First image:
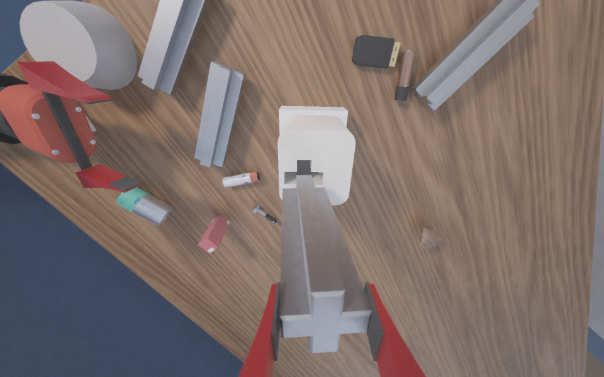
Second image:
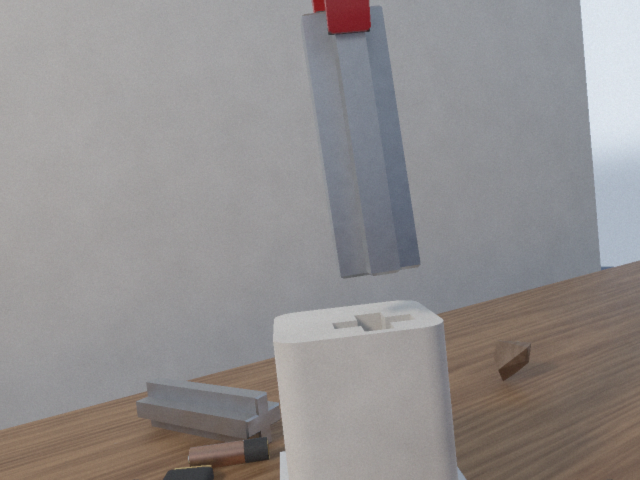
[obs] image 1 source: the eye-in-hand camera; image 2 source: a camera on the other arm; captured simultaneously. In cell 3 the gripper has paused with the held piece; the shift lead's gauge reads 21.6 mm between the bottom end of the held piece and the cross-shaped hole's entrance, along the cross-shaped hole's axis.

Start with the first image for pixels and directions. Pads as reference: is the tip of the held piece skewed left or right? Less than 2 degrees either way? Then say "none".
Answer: left

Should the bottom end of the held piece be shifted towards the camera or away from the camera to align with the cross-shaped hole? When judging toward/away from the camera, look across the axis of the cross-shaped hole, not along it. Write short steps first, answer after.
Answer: The first image: tip at (303, 194), cross-shaped hole at (303, 178)
The second image: tip at (378, 272), cross-shaped hole at (373, 321)
Let g be the gap along the axis, d the offset away from the first image's camera, and s the offset to the right in the first image
s ≈ -0.4 mm
In the first image it looks 13.3 mm out along the axis: 0.42 g + 0.91 d = 13.3
In the second image it looks 21.3 mm out along the axis: 0.98 g + 0.04 d + 0.21 s = 21.3
Solving: g = 21.6 mm, d = 4.6 mm
=> towards

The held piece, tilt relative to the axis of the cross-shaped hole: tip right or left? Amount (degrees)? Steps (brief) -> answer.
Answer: Tip at (303, 194)
50 mm back along its center line: (309, 227)
If it were straight, that would be at (304, 230)
The difference has a component of 5.2 px right
At about 1.52 px/mm, that's 5.2 / 1.52 = 3.4 mm
Its rear end leans asin(3.4 / 50) = 4° that way, so its tip points left
=> 4 degrees left

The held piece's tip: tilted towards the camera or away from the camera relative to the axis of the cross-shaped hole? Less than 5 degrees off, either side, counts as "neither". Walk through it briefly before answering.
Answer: Tip at (303, 194)
50 mm back along its center line: (309, 227)
If it were straight, that would be at (304, 230)
The difference has a component of 2.2 px towards the camera
At about 1.23 px/mm, that's 2.2 / 1.23 = 1.8 mm
Its rear end leans asin(1.8 / 50) = 2° that way, so its tip points away from the camera
=> neither
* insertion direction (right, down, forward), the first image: [0.00, -0.46, 0.89]
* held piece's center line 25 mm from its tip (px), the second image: (370, 217)
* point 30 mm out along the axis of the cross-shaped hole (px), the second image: (366, 255)
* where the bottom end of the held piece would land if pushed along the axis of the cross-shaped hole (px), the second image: (383, 320)
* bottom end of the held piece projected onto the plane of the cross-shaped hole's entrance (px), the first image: (303, 183)

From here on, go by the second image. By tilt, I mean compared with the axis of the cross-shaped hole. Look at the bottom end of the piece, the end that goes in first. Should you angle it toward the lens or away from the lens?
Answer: away

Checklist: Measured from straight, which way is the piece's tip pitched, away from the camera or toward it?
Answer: The tip is pitched 4° toward the camera.
